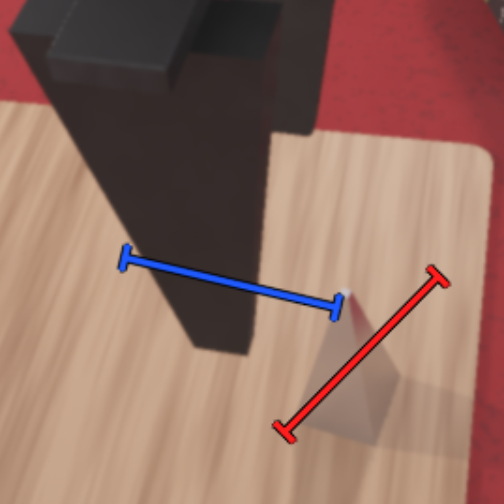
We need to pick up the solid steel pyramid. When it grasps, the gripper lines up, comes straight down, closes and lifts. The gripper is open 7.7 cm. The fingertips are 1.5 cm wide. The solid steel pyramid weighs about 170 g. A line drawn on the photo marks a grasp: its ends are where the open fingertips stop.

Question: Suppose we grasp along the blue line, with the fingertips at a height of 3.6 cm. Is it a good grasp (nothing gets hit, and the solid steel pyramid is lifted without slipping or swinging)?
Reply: No.
